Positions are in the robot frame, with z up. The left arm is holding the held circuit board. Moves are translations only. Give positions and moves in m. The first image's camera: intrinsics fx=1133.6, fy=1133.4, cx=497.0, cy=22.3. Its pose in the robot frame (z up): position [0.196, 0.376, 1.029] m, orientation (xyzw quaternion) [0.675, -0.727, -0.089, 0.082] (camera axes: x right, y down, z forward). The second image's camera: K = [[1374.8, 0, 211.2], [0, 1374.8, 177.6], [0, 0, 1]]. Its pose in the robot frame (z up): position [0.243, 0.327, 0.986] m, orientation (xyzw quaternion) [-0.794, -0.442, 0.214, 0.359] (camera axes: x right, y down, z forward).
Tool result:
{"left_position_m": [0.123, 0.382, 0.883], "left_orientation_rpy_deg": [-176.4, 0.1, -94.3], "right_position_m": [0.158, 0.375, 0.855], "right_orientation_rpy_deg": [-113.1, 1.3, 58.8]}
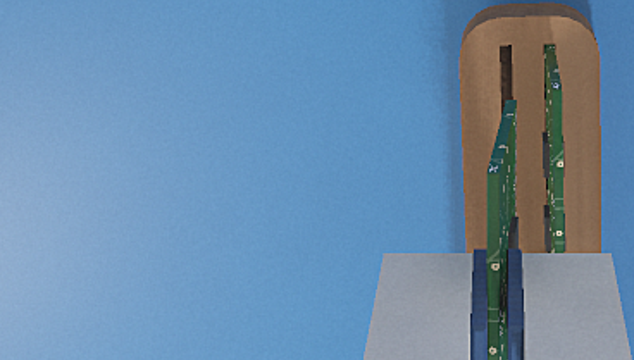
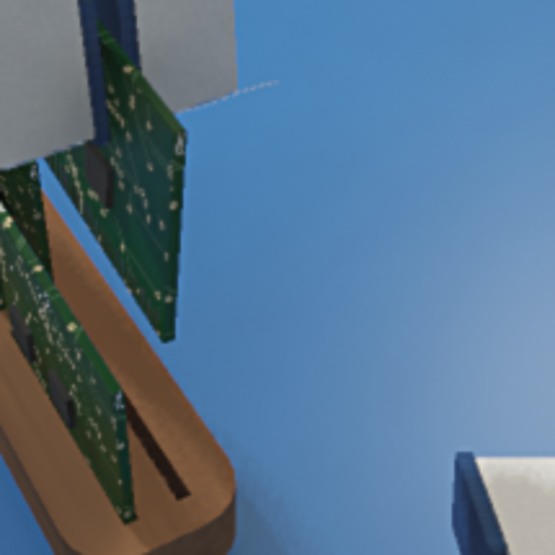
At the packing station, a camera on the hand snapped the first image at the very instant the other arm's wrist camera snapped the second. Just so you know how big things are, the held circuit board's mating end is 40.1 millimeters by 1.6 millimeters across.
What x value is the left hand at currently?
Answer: 0.123

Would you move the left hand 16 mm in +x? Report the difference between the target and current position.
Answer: [0.016, 0.000, 0.000]
